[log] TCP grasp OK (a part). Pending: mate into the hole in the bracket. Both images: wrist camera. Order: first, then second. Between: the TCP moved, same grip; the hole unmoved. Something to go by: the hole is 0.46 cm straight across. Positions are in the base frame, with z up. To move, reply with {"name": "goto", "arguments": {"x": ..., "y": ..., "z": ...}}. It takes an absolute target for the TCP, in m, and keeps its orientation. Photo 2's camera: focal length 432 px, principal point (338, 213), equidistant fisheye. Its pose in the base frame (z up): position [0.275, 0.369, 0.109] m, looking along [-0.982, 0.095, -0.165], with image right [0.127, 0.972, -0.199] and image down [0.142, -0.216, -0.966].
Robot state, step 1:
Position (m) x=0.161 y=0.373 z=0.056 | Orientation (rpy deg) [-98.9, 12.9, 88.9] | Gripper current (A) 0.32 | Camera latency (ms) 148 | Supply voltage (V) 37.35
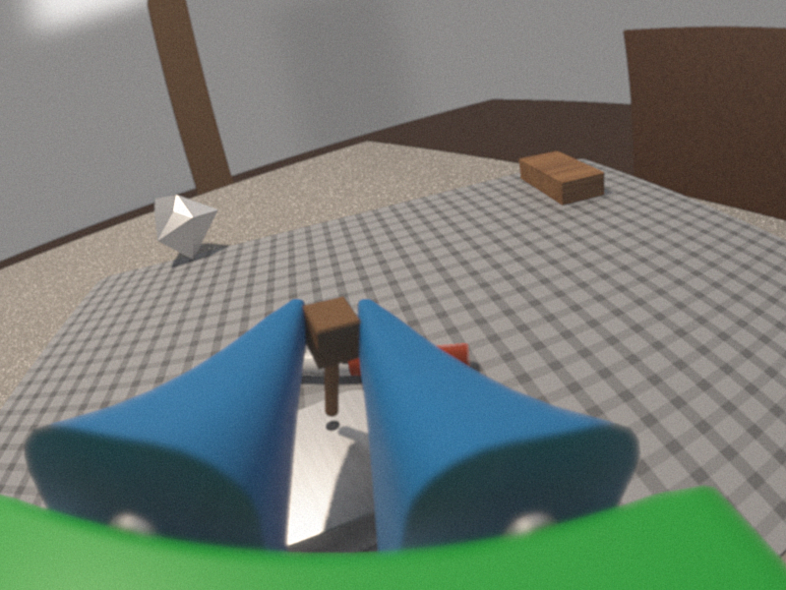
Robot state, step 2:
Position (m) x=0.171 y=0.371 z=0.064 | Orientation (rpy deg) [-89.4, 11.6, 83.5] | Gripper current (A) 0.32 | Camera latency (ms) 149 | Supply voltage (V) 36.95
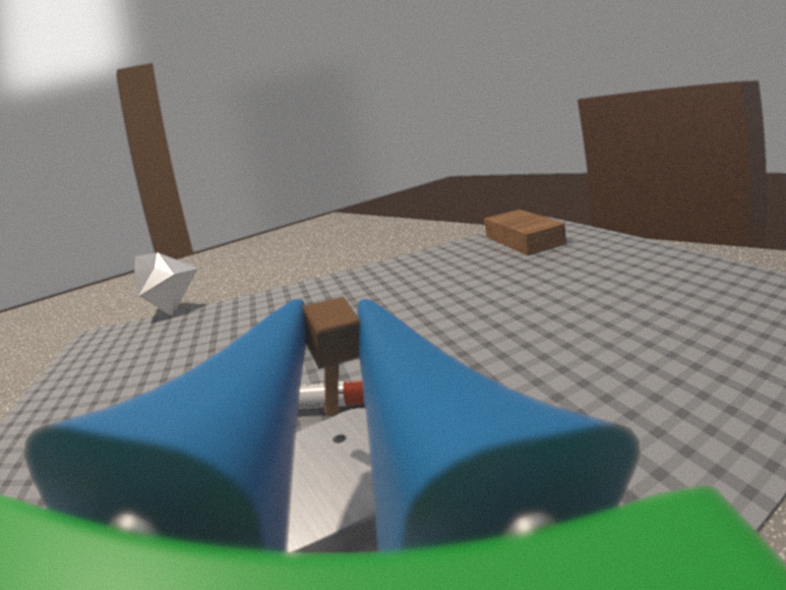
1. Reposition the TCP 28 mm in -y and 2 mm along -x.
{"name": "goto", "arguments": {"x": 0.169, "y": 0.343, "z": 0.064}}
